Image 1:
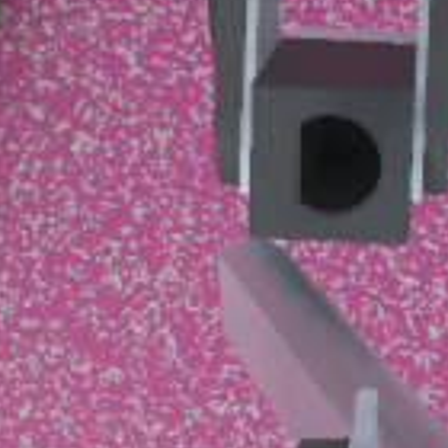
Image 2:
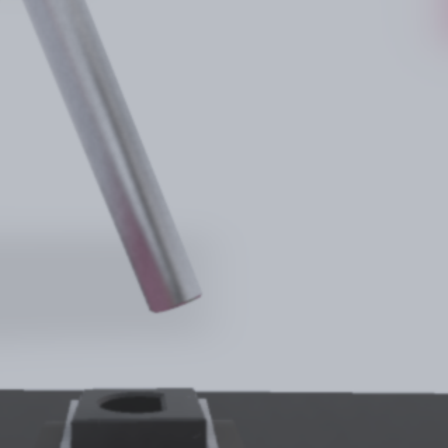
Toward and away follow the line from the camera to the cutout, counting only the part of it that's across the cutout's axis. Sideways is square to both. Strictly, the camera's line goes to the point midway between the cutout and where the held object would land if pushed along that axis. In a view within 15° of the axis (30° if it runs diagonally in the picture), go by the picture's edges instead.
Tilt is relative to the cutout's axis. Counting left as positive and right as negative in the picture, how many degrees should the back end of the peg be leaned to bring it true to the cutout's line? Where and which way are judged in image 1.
20°

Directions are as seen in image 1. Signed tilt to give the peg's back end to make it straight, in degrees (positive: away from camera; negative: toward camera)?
+10°

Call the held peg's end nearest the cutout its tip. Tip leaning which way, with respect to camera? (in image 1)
Away from the camera.

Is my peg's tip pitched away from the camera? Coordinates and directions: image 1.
Yes.

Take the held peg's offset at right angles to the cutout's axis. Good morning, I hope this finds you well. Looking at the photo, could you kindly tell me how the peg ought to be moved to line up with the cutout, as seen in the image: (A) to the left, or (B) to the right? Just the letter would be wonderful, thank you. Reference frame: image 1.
B

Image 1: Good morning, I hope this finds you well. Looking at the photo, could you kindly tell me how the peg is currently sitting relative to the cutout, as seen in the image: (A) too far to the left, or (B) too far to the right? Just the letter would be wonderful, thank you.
A

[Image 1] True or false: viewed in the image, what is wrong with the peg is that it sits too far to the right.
False

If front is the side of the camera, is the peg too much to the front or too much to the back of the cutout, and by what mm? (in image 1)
Too much to the back, 12.6 mm.

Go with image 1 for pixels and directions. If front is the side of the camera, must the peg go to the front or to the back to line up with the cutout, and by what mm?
To the front, 12.6 mm.

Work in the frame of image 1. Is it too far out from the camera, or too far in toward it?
Too far out from the camera, 12.6 mm.

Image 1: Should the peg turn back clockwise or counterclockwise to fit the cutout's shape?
clockwise

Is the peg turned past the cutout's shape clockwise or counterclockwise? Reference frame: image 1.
counterclockwise
